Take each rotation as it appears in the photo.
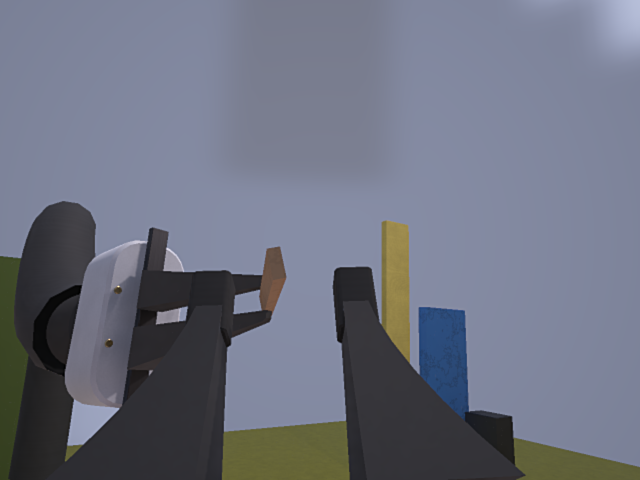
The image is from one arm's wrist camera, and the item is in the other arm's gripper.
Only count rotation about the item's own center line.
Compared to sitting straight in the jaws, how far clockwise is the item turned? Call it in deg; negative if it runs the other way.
-14

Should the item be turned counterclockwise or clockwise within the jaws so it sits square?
clockwise
